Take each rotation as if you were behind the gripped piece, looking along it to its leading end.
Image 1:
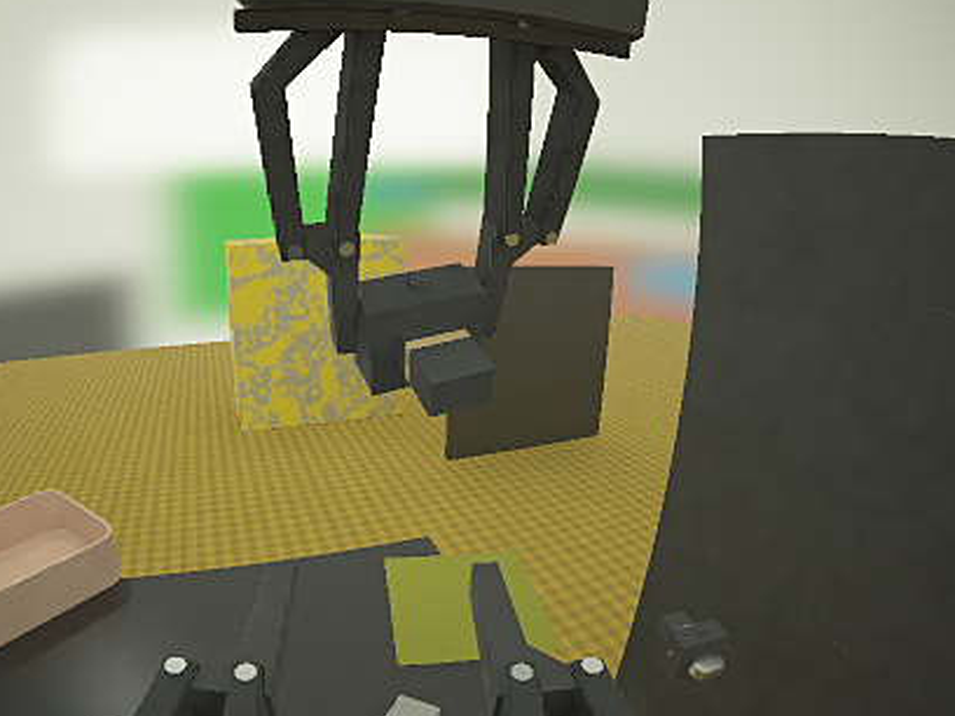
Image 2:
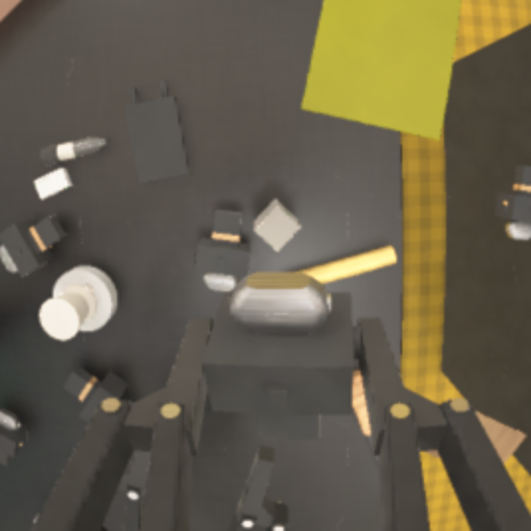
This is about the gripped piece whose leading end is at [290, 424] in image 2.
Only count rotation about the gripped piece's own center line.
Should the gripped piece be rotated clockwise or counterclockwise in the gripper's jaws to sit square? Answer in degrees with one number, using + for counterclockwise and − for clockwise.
5
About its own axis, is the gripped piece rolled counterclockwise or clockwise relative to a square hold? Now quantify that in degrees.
Clockwise, 5°
